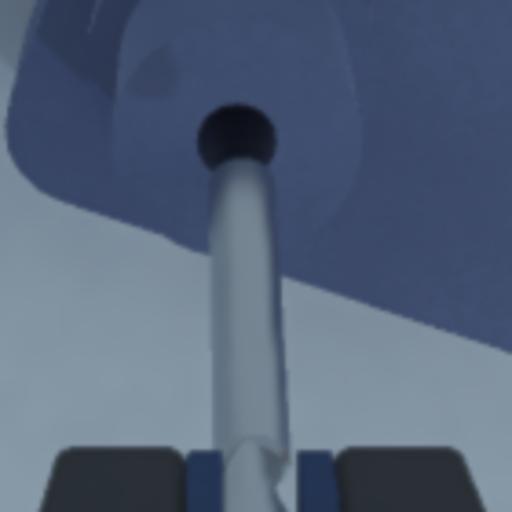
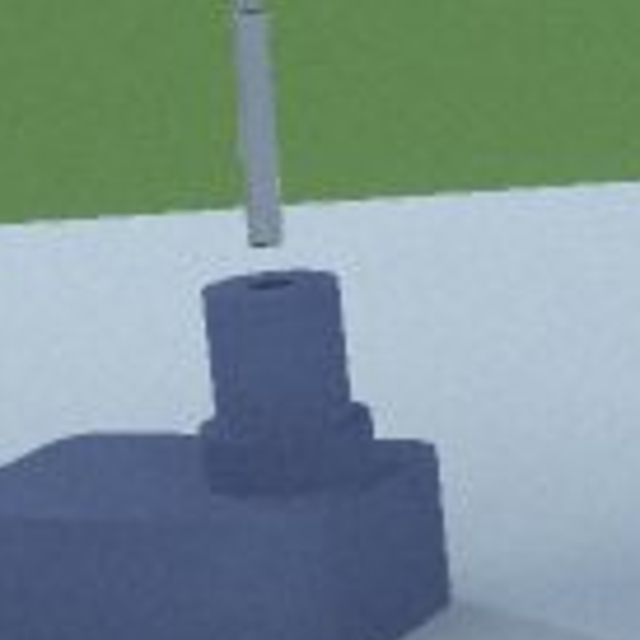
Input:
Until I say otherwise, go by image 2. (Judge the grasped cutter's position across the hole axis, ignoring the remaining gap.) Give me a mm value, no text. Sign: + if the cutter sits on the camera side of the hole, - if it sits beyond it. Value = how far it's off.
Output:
-1.1
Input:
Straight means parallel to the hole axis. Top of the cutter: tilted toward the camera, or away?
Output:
Away
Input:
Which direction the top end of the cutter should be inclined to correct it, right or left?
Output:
It should be inclined to the left.
